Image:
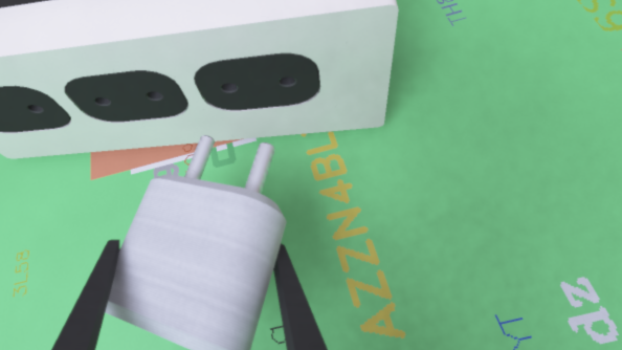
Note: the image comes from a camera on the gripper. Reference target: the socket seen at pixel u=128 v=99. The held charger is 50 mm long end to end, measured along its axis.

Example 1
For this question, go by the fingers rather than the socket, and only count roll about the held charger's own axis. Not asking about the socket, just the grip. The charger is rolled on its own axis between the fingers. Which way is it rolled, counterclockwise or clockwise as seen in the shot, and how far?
Counterclockwise, 30°
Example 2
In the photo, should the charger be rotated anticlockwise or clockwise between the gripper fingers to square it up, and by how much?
It should be rotated 30° clockwise between the fingers.
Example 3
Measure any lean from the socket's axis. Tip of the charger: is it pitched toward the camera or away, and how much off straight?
Toward, 6°
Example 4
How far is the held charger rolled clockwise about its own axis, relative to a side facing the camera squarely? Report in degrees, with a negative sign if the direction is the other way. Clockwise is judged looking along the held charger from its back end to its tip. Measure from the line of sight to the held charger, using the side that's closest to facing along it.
-33
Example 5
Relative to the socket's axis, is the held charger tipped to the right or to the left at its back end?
left
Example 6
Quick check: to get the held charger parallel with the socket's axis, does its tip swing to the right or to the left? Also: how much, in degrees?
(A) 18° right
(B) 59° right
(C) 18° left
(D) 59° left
C
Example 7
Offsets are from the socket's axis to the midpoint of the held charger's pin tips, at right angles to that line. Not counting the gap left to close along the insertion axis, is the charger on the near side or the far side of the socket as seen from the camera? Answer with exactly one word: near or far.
near
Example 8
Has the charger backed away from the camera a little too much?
No
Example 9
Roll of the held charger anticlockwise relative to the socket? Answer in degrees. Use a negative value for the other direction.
+13
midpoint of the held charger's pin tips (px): [236, 141]
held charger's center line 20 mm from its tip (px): [211, 211]
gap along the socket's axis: 24.9 mm
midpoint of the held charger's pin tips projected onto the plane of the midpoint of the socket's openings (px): [237, 67]
